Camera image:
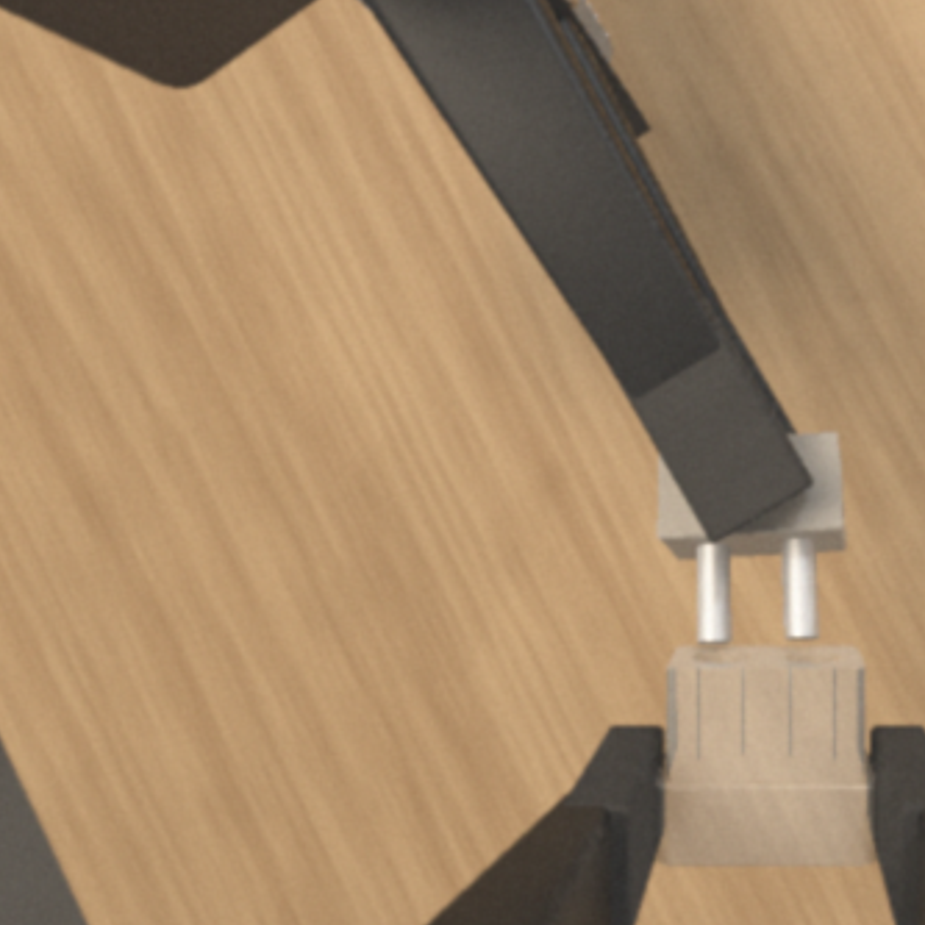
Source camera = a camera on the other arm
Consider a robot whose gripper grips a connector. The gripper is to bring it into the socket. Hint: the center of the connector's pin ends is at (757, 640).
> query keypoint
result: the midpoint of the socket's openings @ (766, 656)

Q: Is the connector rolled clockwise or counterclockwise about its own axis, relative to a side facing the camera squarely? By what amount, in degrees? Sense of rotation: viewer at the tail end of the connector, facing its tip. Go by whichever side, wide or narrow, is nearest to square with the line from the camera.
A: Clockwise, 7 deg
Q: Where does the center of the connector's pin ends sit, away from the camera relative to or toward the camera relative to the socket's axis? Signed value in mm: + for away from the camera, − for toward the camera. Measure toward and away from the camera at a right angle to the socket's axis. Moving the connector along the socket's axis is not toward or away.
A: 4
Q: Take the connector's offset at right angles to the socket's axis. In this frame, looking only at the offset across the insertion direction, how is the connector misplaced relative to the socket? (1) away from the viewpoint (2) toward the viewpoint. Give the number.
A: 1
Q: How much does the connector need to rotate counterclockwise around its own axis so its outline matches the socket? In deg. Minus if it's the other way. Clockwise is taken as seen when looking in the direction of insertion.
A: 6
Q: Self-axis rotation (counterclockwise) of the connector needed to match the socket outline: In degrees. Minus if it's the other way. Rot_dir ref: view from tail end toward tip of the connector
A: 6
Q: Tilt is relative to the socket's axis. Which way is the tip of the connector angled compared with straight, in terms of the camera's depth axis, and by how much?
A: Toward the camera, 20°
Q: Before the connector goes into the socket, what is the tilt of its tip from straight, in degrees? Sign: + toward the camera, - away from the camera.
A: +20°
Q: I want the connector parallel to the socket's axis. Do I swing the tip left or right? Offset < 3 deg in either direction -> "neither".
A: neither
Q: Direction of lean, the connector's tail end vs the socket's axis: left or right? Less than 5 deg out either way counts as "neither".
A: neither
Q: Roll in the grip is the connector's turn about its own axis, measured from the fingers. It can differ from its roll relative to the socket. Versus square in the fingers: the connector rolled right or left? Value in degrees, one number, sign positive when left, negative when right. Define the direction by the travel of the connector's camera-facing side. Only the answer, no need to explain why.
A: -1
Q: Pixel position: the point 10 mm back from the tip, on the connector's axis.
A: (756, 567)
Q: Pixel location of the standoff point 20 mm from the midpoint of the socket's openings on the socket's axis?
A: (766, 504)
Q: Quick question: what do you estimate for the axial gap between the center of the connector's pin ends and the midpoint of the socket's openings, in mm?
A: 1 mm
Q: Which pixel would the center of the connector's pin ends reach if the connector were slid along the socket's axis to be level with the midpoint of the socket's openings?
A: (757, 650)
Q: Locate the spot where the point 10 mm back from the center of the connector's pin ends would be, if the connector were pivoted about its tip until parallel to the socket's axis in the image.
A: (757, 566)
